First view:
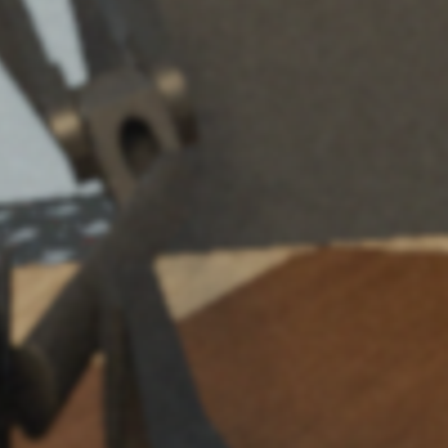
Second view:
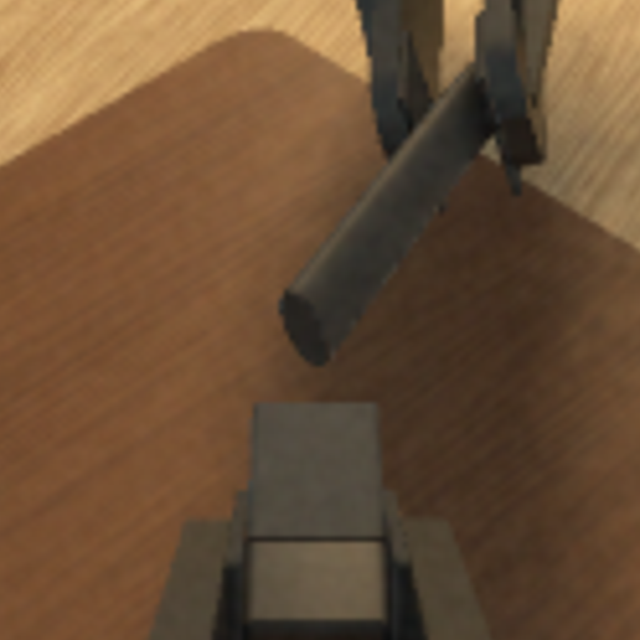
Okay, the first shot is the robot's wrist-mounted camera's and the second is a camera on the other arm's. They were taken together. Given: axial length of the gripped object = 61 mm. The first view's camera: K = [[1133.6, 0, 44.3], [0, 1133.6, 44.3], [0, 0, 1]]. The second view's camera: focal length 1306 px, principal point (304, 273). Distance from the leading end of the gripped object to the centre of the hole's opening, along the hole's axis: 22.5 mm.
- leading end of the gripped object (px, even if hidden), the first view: (174, 183)
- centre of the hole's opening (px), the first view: (141, 150)
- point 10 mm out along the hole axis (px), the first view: (151, 163)
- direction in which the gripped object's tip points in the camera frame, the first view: [0.36, -0.27, 0.89]
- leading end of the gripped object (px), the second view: (303, 331)
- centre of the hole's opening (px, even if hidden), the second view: (314, 459)
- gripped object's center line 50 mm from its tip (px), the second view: (454, 132)
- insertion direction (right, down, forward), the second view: [0.00, 0.65, -0.76]
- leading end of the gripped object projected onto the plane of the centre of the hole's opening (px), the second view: (303, 465)
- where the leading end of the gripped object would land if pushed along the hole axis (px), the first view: (150, 152)

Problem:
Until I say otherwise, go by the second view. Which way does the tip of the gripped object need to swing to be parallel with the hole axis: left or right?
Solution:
right

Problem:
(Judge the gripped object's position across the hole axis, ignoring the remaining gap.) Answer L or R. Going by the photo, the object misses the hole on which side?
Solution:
L

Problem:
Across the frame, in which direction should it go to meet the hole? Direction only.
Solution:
right

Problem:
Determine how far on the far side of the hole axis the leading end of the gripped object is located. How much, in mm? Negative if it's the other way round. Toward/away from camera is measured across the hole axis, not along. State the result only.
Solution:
1.0

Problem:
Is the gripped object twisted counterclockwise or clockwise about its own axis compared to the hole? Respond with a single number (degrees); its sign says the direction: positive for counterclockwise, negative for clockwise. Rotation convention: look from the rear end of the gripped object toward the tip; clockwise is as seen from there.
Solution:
-20

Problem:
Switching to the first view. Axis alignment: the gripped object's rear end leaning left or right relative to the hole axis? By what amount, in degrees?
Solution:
left, 26 degrees
